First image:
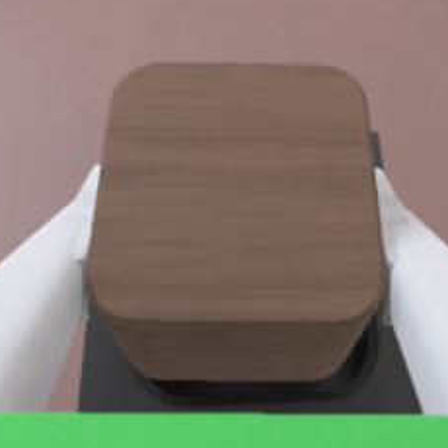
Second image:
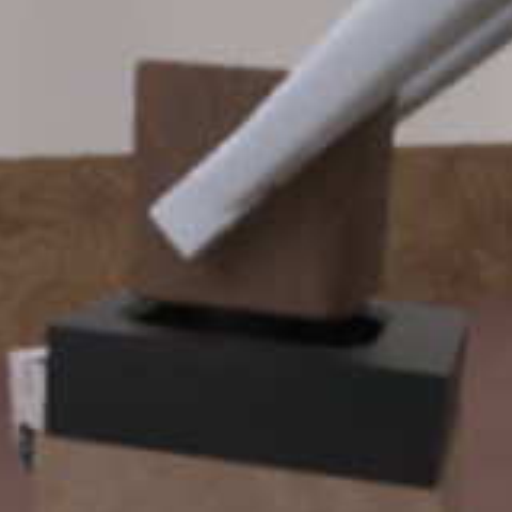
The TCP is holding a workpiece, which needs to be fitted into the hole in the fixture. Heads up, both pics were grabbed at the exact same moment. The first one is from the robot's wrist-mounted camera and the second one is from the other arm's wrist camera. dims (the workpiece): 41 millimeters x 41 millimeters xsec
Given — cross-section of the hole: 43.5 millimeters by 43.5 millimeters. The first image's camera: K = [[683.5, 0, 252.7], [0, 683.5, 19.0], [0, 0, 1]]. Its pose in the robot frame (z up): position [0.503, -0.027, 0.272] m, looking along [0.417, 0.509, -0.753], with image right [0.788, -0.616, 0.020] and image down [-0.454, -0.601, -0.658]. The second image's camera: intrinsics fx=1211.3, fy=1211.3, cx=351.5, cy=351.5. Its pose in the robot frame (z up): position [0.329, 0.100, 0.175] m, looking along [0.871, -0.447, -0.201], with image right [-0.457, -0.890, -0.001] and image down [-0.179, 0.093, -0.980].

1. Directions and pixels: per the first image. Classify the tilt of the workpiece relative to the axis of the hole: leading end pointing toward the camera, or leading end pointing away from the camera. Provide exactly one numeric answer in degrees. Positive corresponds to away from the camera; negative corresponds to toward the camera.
-1.2
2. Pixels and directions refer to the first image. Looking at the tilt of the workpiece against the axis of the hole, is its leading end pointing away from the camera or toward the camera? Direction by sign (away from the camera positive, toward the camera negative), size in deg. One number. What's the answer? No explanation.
-1.2
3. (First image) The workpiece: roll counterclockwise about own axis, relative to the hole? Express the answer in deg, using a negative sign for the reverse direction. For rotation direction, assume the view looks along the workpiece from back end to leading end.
-2.3
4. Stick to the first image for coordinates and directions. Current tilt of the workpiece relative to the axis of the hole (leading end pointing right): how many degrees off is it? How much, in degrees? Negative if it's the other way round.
0.5
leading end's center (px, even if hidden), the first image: (238, 263)
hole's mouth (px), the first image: (252, 269)
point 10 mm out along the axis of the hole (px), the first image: (253, 254)
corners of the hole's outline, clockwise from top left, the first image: (148, 169), (348, 163), (376, 388), (135, 397)
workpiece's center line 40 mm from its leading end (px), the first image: (237, 178)
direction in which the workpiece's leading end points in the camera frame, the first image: [-0.02, 0.60, 0.80]
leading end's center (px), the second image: (260, 292)
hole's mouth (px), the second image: (262, 312)
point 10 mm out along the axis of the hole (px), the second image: (266, 260)
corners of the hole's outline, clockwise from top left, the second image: (112, 318), (183, 282), (390, 308), (360, 350)
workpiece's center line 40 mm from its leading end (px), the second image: (274, 70)
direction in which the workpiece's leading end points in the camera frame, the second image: [-0.08, 0.97, 0.22]
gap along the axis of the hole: 0.0044 m
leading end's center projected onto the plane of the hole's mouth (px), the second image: (258, 315)
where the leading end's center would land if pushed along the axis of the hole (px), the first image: (238, 269)
